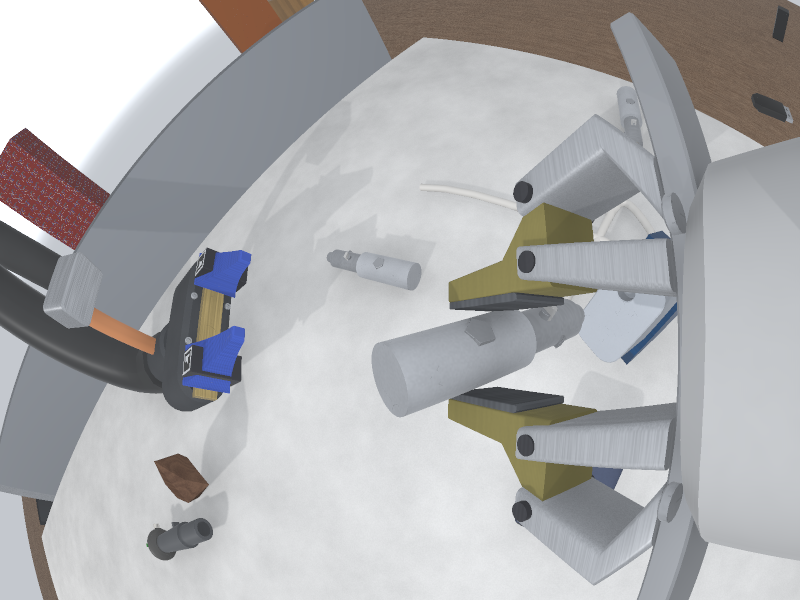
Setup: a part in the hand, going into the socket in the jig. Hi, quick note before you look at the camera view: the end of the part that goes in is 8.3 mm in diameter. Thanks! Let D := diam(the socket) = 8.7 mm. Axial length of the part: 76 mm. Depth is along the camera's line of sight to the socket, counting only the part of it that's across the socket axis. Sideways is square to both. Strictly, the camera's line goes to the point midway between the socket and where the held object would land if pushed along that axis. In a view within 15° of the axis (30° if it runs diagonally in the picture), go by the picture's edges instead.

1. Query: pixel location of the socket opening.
(625,291)
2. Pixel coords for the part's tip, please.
(576,314)
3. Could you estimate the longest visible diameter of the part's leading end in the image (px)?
22 px
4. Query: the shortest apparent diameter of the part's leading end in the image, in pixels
17 px
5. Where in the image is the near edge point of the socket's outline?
(633,287)
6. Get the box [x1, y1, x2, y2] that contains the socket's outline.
[616, 281, 634, 301]
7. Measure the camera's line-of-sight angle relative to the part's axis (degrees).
36.9 degrees
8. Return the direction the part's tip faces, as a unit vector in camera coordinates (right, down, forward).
[0.86, -0.20, 0.46]
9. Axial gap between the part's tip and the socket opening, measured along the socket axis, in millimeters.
31.8 mm
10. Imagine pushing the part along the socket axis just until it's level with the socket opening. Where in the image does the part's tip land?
(614,295)
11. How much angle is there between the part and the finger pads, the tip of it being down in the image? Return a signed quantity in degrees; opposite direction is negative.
-14.0
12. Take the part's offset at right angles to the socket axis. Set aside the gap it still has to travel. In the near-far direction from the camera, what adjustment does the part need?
Move it nearer the camera.
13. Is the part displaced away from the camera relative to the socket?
Yes
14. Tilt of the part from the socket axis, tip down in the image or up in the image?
down
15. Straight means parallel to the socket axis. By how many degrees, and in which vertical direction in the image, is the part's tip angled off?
2.8° down
